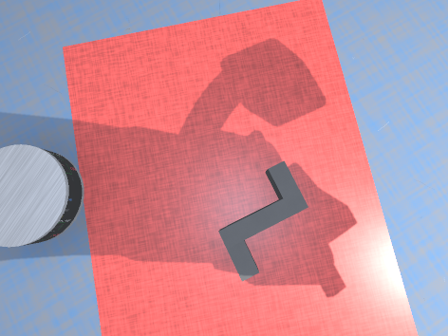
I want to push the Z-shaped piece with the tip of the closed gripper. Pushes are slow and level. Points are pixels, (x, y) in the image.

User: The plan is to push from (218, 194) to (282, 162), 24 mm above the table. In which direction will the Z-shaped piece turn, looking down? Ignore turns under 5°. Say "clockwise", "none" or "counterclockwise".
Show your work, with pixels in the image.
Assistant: In the image, it goes mostly right.
The center of mass is at (262, 218).
The push's line passes above the center of mass.
Pushing right, above the center of mass, turns it clockwise.
Answer: clockwise
